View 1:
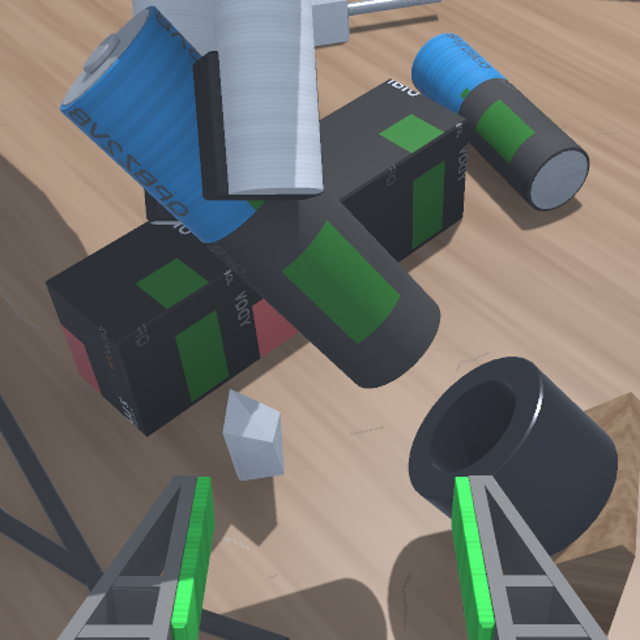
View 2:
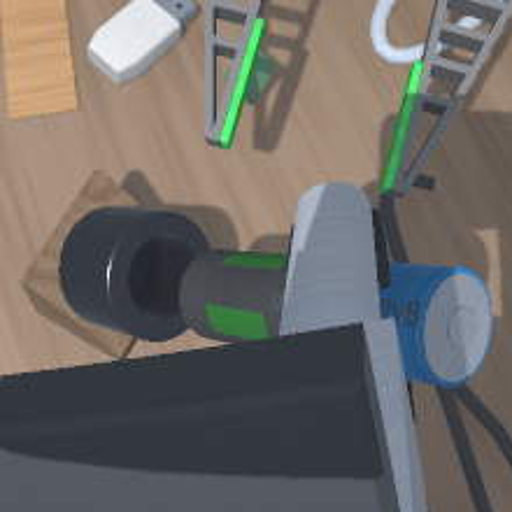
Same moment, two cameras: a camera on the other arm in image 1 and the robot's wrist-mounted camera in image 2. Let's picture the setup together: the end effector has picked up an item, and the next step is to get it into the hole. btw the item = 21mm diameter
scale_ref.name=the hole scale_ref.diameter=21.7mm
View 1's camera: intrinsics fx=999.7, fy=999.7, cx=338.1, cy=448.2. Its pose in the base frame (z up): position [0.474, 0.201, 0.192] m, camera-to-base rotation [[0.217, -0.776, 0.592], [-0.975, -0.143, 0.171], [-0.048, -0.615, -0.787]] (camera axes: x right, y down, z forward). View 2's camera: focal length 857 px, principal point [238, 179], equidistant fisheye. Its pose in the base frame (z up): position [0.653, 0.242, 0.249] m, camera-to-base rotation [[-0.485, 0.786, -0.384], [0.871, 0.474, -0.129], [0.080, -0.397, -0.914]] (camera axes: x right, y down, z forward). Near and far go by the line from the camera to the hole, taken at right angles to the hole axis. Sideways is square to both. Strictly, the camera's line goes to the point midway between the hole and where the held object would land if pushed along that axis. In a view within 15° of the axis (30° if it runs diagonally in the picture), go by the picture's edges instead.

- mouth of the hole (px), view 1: [471, 425]
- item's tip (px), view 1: [396, 344]
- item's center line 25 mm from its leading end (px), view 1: [306, 255]
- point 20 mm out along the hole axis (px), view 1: [402, 365]
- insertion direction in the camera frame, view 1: [0.70, 0.55, 0.46]
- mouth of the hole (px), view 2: [163, 277]
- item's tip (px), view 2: [215, 294]
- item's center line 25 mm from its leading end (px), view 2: [286, 304]
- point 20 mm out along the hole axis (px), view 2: [213, 287]
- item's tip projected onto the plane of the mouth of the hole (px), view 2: [156, 281]
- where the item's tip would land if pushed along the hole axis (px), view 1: [477, 415]

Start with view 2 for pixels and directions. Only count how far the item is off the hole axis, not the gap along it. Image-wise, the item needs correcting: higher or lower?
Higher

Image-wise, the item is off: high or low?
Low

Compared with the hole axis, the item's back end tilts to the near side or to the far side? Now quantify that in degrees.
near side, 4°

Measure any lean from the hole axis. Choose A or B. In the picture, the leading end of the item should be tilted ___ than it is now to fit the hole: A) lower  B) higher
B
